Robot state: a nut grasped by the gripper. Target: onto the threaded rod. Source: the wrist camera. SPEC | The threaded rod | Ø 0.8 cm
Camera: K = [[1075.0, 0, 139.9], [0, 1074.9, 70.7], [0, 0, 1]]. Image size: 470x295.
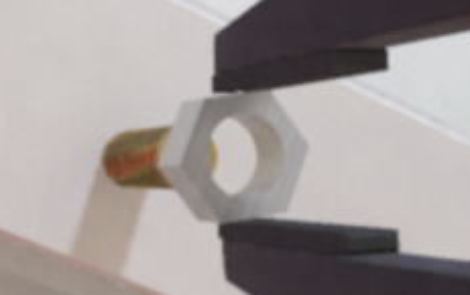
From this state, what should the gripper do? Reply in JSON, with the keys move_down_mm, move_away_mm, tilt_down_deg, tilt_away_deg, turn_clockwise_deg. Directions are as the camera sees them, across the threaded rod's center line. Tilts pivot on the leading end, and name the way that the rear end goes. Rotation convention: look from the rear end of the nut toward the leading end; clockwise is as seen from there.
{"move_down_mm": -0.1, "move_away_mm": 0.1, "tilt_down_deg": 0, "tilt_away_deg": 0, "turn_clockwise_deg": 0}
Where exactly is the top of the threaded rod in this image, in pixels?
(188, 156)
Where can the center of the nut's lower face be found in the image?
(219, 156)
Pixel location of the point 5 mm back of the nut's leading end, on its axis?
(239, 155)
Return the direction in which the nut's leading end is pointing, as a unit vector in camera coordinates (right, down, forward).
[-0.33, 0.09, 0.94]
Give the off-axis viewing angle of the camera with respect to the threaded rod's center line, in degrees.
21.6
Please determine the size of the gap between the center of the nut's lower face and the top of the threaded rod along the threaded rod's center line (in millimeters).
9
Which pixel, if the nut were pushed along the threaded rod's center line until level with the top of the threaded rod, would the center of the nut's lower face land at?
(187, 157)
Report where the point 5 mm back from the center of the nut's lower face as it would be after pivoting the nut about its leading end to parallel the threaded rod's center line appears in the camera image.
(238, 155)
